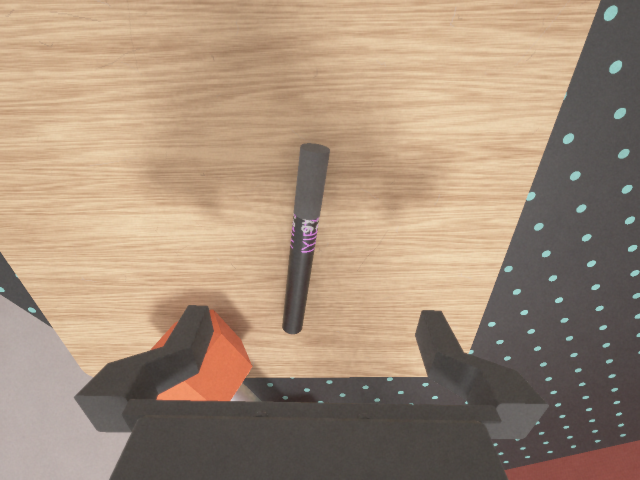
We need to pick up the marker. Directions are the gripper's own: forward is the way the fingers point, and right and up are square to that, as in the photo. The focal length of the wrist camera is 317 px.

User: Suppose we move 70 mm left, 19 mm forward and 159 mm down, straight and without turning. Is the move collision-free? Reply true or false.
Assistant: false

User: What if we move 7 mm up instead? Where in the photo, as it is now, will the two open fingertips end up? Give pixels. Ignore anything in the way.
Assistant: (208, 308) and (420, 313)

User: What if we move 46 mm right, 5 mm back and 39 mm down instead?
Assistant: (305, 379) and (490, 382)
